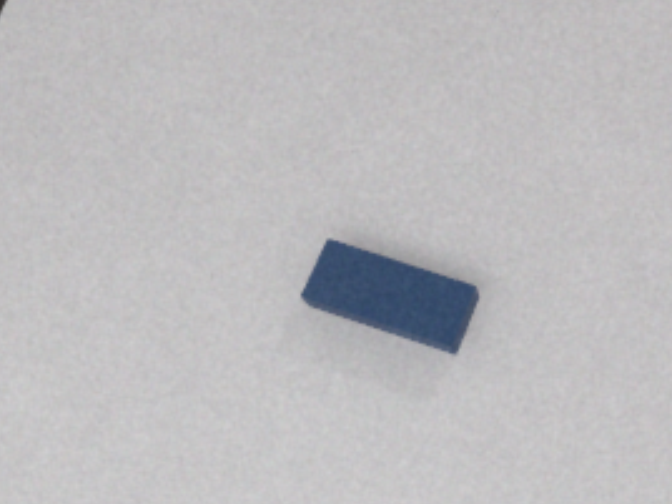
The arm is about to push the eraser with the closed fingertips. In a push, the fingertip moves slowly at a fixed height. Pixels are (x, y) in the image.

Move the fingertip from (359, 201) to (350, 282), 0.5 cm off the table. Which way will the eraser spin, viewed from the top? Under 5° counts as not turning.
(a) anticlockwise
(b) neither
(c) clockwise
a
